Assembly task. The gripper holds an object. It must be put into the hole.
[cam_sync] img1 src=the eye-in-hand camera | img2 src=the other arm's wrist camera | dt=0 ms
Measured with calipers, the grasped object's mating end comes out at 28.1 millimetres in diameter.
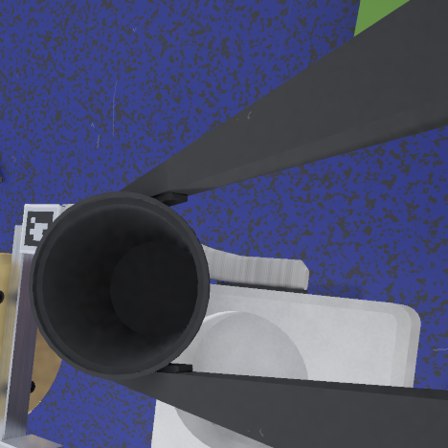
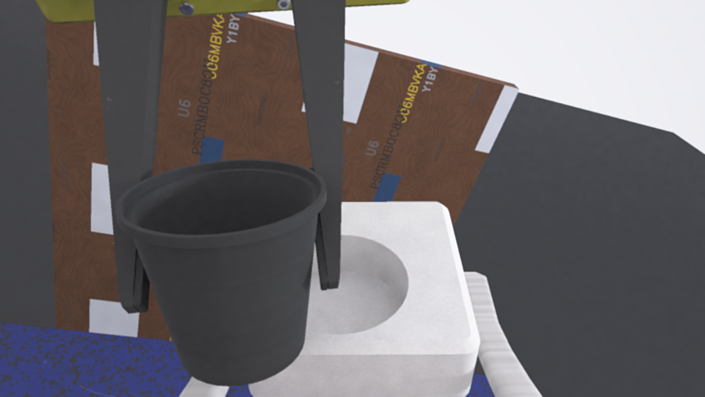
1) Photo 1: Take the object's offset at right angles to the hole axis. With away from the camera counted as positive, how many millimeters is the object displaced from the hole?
19 mm
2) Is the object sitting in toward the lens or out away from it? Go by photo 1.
out
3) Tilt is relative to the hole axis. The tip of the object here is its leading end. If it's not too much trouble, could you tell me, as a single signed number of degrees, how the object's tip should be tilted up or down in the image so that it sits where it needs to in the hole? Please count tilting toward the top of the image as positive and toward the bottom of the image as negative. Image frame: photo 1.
-2°
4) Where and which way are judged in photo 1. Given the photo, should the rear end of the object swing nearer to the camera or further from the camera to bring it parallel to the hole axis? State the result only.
Further
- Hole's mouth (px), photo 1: (233, 382)
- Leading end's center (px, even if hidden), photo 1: (156, 289)
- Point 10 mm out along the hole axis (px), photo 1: (218, 386)
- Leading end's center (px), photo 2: (243, 341)
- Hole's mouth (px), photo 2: (340, 279)
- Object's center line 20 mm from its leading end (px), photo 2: (234, 265)
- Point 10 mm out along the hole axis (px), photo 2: (339, 251)
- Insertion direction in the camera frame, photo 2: [0.01, 0.80, 0.59]
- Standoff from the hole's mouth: 4 mm
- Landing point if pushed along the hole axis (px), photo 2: (246, 351)
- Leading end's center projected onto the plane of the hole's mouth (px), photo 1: (162, 289)
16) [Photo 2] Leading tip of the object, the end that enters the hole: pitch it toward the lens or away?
Away
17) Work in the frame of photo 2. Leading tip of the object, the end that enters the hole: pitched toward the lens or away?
Toward the lens
